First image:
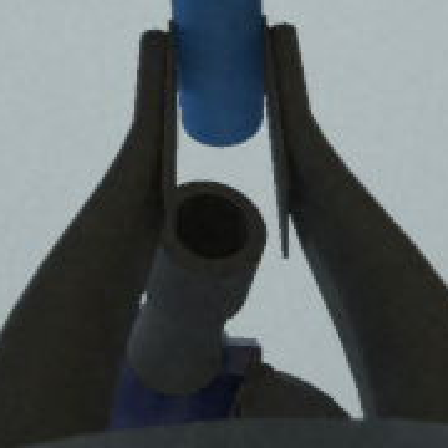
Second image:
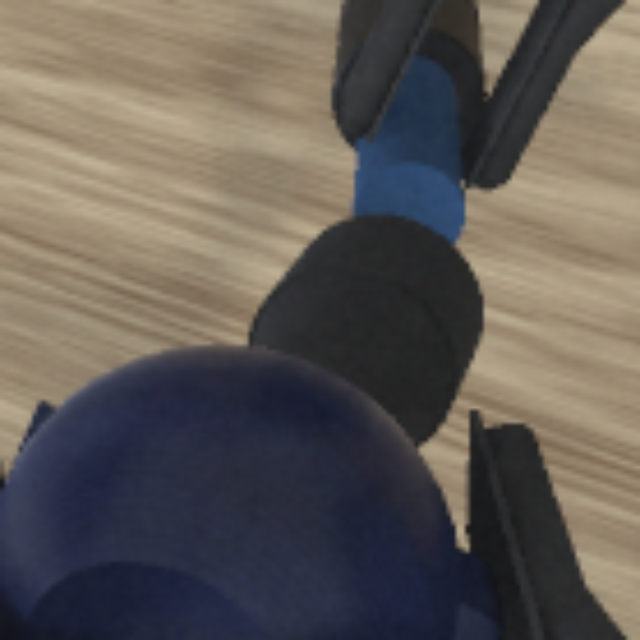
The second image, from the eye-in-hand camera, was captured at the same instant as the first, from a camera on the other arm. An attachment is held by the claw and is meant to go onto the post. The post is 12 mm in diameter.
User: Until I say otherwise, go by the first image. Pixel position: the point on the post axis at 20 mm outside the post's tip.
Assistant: [226, 206]

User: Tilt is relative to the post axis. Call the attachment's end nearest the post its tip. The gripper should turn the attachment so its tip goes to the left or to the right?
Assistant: So the tip goes to the left.

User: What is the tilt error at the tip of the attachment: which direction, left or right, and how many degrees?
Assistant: Right, 13°

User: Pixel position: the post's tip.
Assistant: [222, 116]

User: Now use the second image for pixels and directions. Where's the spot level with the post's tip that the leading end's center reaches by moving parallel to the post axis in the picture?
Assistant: [388, 202]

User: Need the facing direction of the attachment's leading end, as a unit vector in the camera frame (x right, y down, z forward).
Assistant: [0.30, -0.37, 0.88]

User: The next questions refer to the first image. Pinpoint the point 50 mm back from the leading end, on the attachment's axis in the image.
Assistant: [161, 389]

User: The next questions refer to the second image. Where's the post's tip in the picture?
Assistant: [408, 215]

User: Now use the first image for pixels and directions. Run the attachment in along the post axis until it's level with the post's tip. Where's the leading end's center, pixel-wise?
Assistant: [204, 119]

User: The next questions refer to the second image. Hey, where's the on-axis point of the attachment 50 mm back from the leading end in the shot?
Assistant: [216, 589]

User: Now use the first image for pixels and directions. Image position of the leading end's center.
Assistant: [211, 225]

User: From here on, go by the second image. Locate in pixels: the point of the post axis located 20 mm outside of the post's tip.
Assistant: [408, 302]

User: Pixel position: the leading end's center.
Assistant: [385, 307]

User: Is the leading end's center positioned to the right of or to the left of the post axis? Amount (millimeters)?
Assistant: left, 2.2 mm
